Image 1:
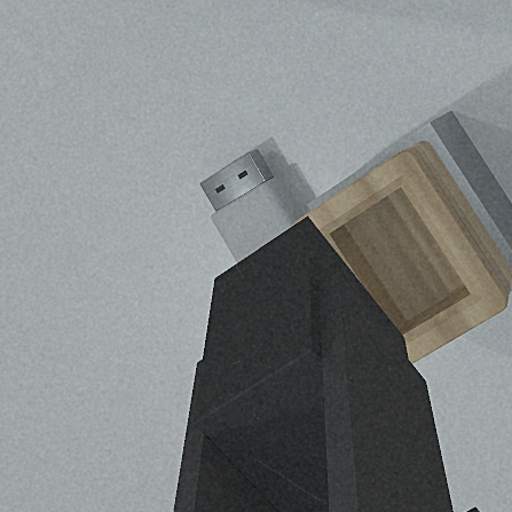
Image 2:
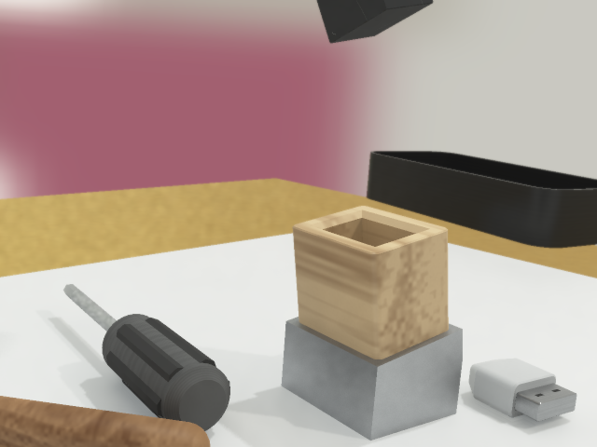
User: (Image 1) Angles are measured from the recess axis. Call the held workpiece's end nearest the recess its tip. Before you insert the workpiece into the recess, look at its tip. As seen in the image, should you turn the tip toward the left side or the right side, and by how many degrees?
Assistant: The right side, 13 degrees

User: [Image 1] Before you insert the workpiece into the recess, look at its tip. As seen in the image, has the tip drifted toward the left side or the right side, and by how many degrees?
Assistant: The left side, 13 degrees

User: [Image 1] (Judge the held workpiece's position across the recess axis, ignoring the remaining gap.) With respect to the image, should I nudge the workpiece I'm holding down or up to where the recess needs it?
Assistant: down

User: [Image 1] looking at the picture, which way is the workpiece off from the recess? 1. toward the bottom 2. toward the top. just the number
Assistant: 2

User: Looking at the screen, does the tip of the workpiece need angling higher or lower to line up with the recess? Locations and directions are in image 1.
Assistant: Lower

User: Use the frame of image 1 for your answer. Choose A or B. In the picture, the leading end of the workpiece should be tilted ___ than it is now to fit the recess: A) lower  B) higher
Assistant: A

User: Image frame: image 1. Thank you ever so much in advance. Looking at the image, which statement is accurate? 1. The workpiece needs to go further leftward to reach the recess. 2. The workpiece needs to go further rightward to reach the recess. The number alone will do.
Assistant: 2

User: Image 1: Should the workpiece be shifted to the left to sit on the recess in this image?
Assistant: No
